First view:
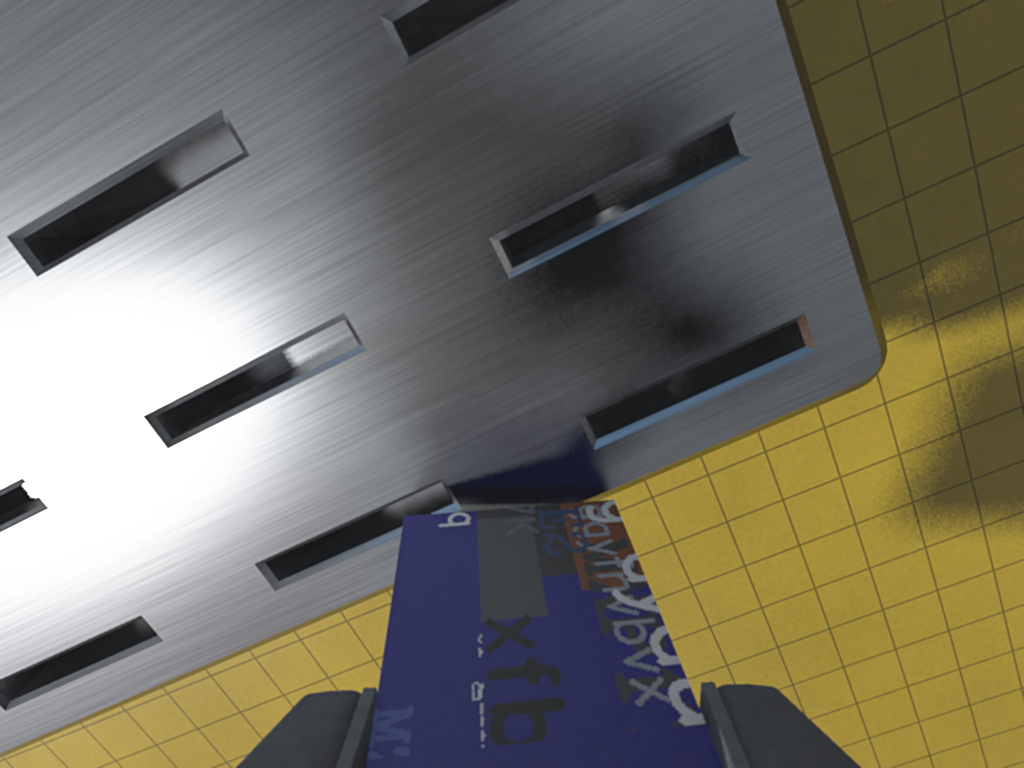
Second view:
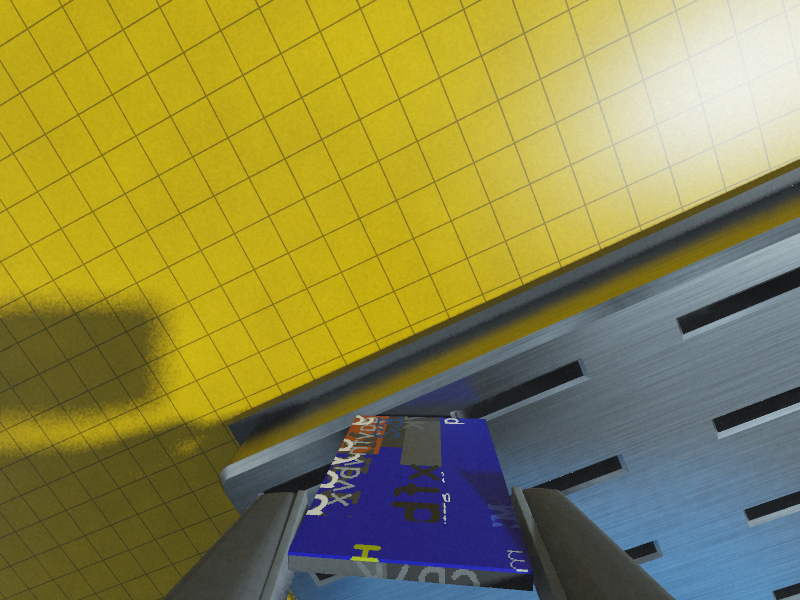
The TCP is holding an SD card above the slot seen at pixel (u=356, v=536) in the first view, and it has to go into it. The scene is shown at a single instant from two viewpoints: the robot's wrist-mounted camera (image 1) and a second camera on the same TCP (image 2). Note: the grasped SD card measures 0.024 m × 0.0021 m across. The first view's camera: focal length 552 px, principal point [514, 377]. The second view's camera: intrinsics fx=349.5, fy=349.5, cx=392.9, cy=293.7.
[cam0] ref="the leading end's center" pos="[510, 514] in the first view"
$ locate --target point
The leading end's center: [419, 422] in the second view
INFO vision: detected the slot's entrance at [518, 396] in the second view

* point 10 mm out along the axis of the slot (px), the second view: [538, 426]
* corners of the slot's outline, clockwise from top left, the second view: [454, 414], [579, 362], [585, 377], [461, 428]
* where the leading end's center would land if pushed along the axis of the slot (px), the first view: [510, 503]
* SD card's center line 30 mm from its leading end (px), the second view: [406, 555]
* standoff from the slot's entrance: 2.3 mm

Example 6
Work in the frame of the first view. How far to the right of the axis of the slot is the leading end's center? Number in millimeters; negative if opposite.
17.0

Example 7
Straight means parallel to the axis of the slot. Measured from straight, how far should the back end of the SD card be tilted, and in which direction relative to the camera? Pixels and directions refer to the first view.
5°, toward the camera

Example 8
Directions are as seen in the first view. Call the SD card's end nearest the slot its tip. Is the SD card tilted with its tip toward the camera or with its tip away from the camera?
It's tilted 5° with its tip toward the camera.
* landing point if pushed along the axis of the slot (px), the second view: [419, 415]
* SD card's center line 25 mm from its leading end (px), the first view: [537, 728]

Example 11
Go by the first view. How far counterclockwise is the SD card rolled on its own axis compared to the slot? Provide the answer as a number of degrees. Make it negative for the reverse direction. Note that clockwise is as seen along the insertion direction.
-24

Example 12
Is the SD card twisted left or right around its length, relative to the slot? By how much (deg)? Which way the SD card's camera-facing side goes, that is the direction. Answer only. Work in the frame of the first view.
right, 24 degrees
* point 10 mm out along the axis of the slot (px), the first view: [330, 592]
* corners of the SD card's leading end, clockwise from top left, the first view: [404, 515], [613, 498], [612, 513], [406, 529]

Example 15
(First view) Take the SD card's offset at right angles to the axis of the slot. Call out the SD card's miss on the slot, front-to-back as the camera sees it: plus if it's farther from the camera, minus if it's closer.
-9.0 mm

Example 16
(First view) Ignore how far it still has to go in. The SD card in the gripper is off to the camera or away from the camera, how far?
To the camera, 9.0 mm.
